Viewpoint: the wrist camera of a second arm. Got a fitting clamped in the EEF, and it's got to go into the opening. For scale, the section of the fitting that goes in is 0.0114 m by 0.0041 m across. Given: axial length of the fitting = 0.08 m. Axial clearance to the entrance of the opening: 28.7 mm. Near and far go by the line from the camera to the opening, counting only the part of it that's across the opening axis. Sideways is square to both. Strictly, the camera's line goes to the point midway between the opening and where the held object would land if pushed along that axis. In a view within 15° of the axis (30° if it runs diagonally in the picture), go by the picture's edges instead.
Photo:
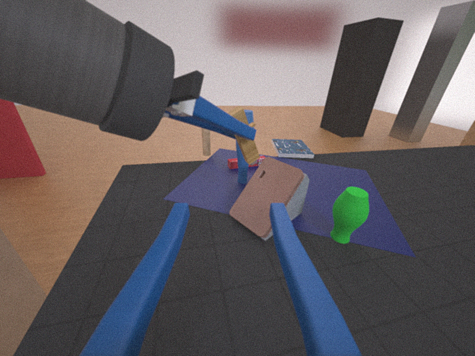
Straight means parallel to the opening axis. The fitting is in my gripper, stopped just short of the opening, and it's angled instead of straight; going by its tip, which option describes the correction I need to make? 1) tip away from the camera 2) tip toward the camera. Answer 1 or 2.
1

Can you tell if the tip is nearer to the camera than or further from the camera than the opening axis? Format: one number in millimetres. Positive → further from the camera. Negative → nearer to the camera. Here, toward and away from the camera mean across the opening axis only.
2

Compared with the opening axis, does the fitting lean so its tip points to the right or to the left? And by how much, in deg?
left, 14°

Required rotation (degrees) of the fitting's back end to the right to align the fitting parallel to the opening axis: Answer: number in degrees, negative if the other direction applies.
-14

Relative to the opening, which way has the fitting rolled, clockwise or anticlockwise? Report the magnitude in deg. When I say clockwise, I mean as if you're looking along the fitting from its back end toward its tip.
Unclear from this view: somewhere between 31° clockwise and 5° anticlockwise. I'd look again from closer, or from another side.

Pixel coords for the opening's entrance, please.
[262, 174]

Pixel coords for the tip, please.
[254, 163]

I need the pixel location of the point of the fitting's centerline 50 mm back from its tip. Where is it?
[242, 133]

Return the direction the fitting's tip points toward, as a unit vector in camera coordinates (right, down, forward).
[0.32, 0.63, 0.71]

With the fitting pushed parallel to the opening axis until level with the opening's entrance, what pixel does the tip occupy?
[262, 172]

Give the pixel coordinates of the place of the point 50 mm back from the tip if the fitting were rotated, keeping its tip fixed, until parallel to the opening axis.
[236, 142]
